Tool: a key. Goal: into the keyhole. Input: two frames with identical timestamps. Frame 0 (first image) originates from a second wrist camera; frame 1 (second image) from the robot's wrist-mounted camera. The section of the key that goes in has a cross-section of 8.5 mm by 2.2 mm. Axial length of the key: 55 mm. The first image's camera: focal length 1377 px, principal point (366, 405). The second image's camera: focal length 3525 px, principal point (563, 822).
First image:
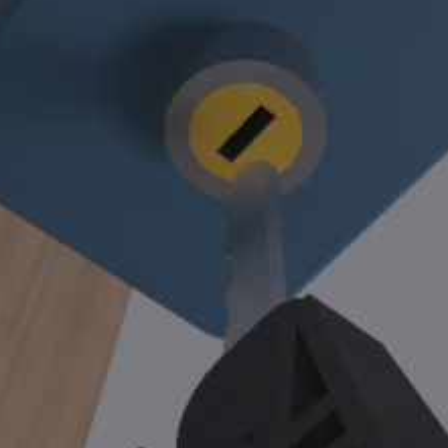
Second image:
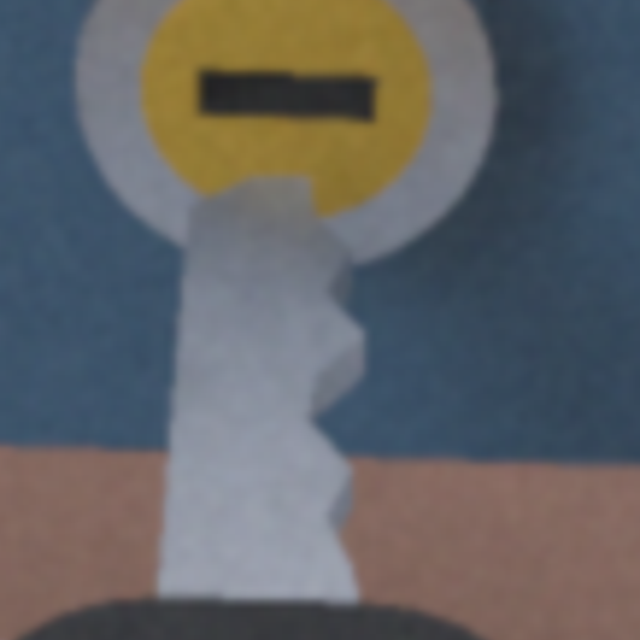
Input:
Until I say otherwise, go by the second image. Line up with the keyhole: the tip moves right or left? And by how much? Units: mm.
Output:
0.0 mm
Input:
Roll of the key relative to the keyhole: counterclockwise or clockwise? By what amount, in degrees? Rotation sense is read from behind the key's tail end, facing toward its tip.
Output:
0°
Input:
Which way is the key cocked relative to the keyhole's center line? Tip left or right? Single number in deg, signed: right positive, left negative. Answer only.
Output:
0
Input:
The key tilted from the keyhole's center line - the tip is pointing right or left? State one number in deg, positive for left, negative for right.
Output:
0
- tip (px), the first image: (247, 174)
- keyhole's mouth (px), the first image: (245, 134)
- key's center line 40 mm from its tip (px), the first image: (254, 387)
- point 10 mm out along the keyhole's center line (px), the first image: (247, 176)
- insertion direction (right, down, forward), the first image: [-0.08, -0.66, 0.74]
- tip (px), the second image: (281, 196)
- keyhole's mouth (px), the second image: (286, 95)
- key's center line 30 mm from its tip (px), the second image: (265, 580)
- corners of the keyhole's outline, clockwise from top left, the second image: (195, 67), (377, 74), (376, 122), (195, 115)
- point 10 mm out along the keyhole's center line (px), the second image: (281, 201)
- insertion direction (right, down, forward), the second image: [-0.04, -0.66, 0.75]
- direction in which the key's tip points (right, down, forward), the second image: [-0.04, -0.66, 0.75]
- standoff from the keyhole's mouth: 9.6 mm
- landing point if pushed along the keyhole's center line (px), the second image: (286, 94)
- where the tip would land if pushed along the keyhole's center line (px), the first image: (246, 134)
